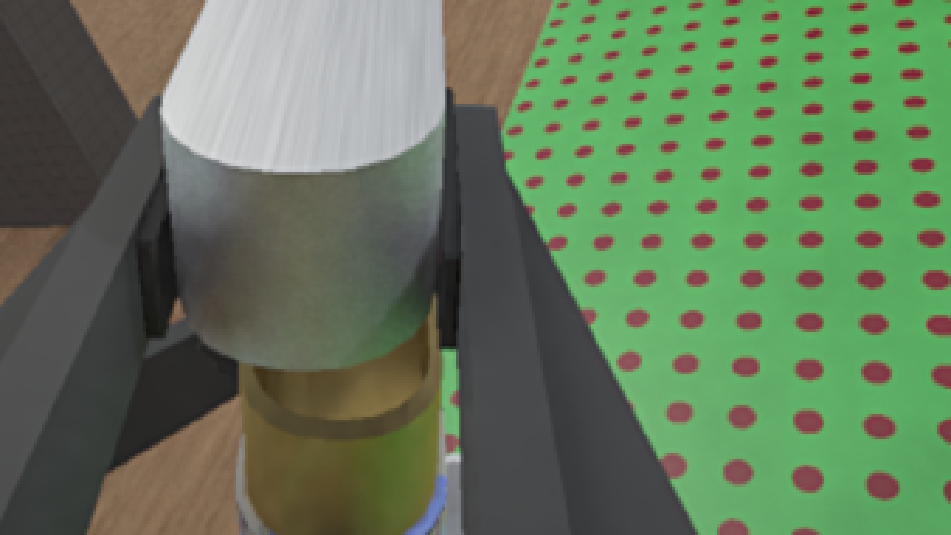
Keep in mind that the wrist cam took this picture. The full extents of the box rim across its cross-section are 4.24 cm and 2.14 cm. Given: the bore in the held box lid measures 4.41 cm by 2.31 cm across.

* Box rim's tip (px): x=344, y=288
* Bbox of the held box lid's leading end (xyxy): [180, 101, 436, 371]
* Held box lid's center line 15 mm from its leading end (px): x=317, y=91
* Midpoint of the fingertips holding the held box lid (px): x=327, y=125
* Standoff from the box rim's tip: 11.8 mm
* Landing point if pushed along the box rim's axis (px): x=321, y=294
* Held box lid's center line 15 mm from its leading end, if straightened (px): x=317, y=91
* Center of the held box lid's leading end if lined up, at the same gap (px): x=343, y=204

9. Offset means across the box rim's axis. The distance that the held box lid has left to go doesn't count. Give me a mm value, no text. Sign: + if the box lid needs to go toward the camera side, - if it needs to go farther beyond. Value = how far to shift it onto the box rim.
-1.0

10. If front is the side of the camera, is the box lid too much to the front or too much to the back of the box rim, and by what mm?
Too much to the front, 1.0 mm.

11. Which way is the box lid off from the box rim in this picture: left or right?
left

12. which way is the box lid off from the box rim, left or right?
left

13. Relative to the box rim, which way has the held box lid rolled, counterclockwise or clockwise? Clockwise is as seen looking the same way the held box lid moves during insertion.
Clockwise

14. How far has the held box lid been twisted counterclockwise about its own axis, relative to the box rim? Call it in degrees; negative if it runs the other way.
-2

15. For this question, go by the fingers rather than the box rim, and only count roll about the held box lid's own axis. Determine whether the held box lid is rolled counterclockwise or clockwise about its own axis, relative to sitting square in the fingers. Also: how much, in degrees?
0 degrees

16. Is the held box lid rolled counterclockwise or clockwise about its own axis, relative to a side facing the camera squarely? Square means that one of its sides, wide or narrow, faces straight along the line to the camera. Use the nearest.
Clockwise
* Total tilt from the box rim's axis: 0 degrees
